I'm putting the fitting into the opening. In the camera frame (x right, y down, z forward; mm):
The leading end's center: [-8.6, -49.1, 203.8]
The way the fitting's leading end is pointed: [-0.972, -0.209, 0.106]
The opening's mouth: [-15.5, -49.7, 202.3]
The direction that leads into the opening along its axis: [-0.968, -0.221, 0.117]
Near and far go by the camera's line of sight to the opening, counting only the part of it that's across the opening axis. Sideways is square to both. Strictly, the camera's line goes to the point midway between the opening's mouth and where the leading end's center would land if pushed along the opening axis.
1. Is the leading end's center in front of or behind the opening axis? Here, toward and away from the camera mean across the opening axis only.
Behind
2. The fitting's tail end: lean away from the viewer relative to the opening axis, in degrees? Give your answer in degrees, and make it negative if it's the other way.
1
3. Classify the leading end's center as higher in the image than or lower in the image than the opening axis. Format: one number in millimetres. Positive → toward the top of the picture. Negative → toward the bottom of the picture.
0
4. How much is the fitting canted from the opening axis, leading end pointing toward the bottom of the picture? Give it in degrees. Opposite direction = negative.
1
